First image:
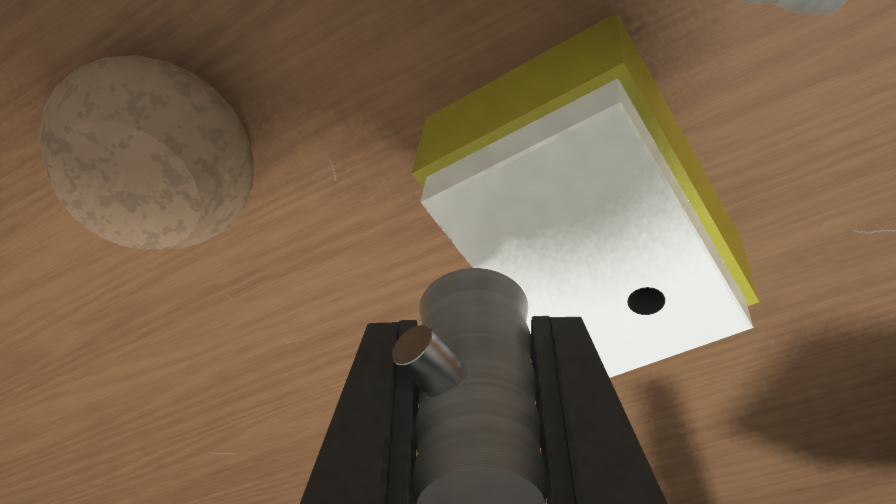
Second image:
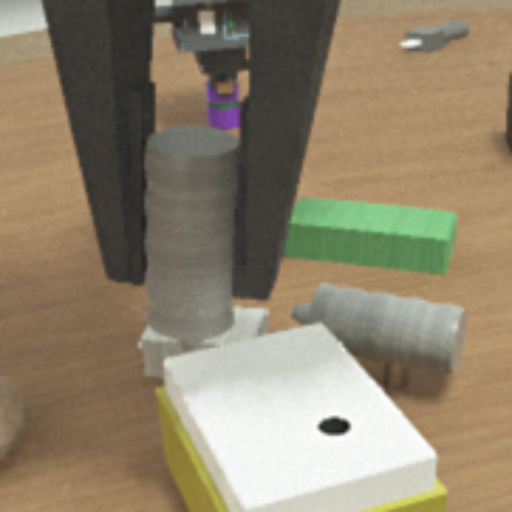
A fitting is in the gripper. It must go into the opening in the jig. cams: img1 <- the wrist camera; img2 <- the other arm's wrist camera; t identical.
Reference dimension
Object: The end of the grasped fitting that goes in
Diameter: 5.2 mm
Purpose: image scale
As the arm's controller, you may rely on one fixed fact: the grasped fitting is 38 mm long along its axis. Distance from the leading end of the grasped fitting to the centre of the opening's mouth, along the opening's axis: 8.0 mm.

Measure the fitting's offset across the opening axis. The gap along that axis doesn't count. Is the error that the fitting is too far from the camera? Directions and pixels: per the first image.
No
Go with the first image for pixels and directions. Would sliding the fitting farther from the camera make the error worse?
No
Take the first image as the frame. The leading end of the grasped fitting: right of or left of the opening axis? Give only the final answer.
left
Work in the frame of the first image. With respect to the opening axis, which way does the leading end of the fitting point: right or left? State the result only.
left
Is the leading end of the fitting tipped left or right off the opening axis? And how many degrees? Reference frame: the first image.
left, 6 degrees
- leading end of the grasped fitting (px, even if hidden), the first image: [472, 282]
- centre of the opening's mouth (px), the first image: [646, 301]
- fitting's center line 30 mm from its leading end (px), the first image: [478, 446]
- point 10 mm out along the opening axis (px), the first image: [651, 346]
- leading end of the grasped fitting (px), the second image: [189, 347]
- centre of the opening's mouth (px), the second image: [334, 426]
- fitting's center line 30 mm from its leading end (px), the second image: [192, 189]
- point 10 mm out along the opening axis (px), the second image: [334, 376]
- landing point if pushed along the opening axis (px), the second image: [194, 384]
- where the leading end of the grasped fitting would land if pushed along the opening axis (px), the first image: [477, 248]
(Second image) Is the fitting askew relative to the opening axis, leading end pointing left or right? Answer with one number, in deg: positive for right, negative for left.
-6
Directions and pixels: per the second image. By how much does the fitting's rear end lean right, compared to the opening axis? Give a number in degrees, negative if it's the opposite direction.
6
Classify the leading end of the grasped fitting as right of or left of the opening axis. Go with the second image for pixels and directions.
left
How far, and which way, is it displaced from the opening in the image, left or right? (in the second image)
23.9 mm left
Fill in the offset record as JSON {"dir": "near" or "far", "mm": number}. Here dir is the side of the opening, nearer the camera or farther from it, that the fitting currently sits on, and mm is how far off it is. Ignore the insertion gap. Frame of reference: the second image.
{"dir": "far", "mm": 15.3}
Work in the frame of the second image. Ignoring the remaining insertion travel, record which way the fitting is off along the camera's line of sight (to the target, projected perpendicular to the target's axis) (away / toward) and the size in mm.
Away, 15.3 mm
